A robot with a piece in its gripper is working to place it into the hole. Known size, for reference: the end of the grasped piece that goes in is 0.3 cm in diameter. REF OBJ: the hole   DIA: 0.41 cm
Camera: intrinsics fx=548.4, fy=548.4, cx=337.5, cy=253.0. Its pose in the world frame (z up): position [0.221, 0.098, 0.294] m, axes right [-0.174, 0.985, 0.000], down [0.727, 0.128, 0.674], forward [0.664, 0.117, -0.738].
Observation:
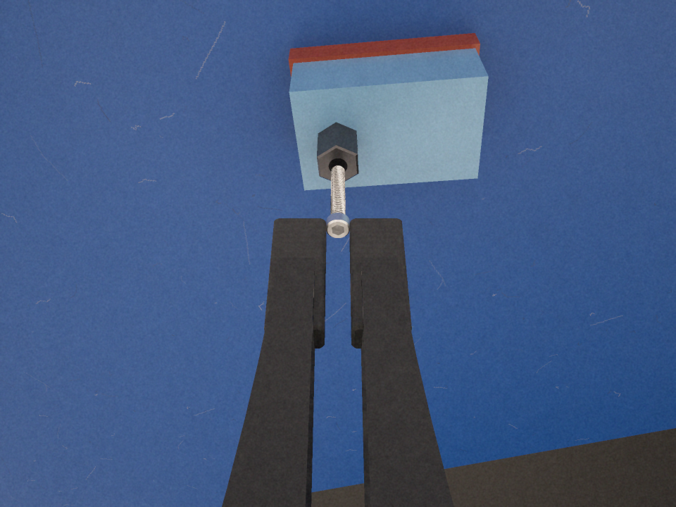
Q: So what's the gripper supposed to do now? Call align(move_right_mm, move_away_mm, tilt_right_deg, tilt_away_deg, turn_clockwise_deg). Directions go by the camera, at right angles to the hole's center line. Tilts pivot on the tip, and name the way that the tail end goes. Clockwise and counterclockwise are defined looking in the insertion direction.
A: align(0.0, -0.3, 0, 0, 0)
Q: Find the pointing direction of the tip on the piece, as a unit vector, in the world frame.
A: [0.00, 0.00, -1.00]
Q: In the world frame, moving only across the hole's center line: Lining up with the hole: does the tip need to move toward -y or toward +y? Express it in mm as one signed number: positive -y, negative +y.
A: 0.0
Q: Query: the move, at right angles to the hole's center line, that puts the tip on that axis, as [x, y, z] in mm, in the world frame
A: [-0.3, 0.0, 0.0]
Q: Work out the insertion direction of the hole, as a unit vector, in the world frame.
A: [0.00, 0.00, -1.00]
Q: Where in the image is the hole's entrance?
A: (338, 166)
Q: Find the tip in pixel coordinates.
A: (338, 170)
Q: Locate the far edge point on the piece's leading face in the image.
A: (338, 176)
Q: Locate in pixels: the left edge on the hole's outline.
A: (328, 166)
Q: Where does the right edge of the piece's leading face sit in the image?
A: (344, 170)
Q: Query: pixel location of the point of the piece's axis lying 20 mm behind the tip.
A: (337, 229)
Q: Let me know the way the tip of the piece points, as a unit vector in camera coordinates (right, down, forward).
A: [0.00, -0.67, 0.74]
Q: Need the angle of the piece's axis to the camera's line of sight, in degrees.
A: 34 degrees
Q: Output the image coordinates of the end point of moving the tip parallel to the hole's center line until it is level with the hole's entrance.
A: (338, 167)
